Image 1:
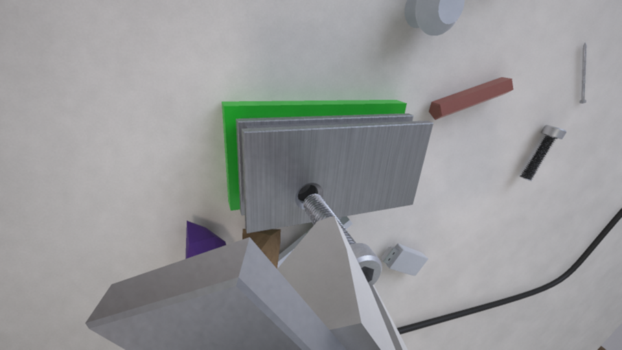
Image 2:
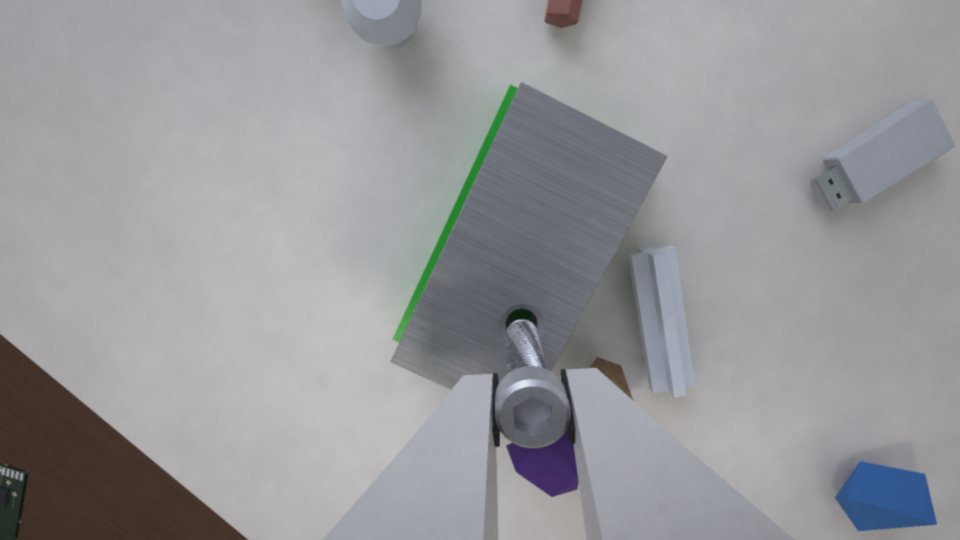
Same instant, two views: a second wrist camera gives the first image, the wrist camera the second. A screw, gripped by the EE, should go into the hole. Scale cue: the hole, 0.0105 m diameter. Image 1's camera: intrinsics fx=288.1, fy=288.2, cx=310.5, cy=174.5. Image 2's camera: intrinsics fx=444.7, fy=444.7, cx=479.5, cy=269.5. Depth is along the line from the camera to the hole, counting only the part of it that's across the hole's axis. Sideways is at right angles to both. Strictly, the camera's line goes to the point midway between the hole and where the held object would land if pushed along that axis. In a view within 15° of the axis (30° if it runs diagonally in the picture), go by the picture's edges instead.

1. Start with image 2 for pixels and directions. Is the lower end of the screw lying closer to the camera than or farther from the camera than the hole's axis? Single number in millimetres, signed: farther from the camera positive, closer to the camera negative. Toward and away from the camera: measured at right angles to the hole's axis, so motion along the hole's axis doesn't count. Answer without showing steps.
0.5

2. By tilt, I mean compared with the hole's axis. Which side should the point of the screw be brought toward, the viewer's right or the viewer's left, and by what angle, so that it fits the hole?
The viewer's left, 1.8°

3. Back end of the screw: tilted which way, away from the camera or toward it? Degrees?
Away from the camera, 1.6°
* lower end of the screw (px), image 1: (312,202)
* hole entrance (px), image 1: (309,196)
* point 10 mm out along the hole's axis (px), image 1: (317,207)
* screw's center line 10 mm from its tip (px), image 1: (320,214)
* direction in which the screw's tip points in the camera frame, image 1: [-0.33, -0.42, 0.85]
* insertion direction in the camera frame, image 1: [-0.36, -0.42, 0.83]
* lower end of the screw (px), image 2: (522,334)
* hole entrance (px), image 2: (522,326)
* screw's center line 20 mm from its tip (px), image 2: (525,361)
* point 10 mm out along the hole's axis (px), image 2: (524,336)
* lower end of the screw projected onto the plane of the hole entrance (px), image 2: (520,327)
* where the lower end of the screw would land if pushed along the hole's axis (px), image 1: (308,196)

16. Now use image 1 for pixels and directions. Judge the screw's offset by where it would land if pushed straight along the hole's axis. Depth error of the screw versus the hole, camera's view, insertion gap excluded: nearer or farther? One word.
nearer

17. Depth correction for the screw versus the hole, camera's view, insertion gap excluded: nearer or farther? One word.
farther
